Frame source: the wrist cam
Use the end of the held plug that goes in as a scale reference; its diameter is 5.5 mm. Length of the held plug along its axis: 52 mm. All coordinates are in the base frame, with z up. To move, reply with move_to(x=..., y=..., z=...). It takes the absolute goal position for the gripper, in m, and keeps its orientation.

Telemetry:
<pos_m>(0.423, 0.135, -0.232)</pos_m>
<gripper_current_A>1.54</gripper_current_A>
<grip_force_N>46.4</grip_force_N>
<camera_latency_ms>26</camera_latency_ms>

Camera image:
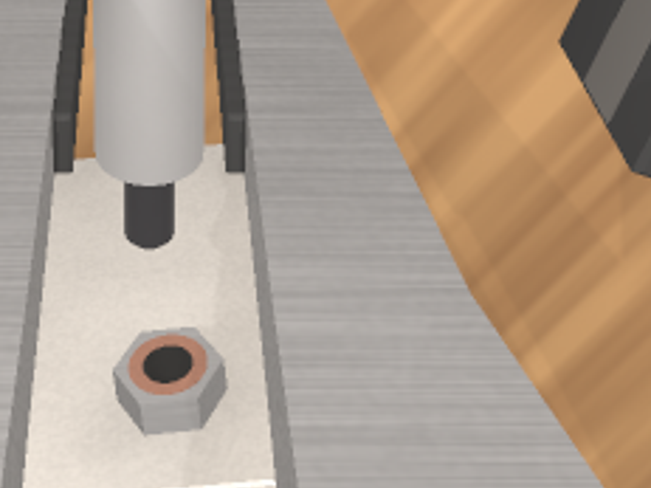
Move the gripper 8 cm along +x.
move_to(x=0.503, y=0.135, z=-0.232)

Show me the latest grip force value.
46.4 N
